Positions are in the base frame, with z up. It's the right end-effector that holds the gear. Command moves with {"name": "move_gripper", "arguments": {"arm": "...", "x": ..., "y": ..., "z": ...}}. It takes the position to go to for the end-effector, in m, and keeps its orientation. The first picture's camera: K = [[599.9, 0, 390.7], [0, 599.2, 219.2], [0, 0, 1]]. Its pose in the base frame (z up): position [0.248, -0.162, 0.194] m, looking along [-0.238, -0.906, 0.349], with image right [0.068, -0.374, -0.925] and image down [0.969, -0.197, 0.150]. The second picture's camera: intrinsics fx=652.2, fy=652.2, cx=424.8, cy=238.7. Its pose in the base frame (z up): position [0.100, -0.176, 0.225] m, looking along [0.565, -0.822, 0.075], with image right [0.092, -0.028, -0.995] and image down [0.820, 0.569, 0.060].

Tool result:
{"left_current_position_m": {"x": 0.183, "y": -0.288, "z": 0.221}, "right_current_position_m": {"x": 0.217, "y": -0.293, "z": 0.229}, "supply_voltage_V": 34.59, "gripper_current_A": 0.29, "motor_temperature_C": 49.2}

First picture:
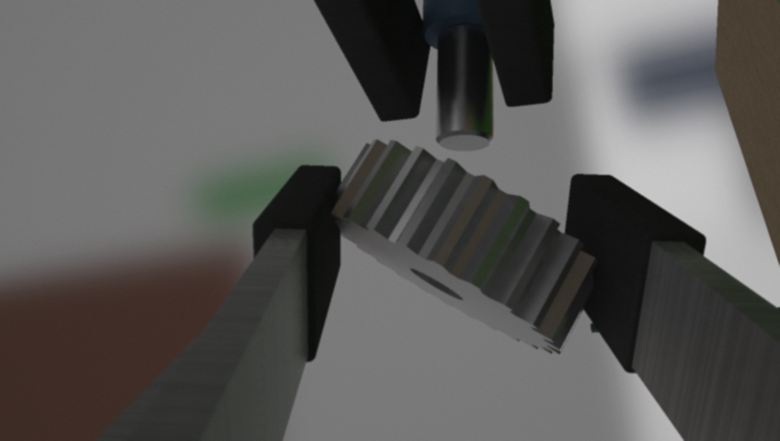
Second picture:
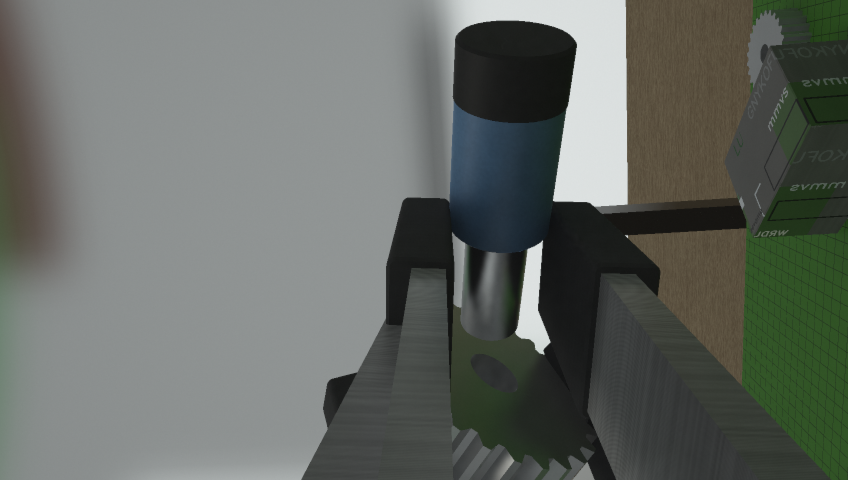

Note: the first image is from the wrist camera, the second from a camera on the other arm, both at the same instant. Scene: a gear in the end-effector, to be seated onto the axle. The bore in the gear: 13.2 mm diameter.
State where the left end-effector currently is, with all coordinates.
{"x": 0.183, "y": -0.288, "z": 0.221}
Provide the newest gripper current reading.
0.29 A
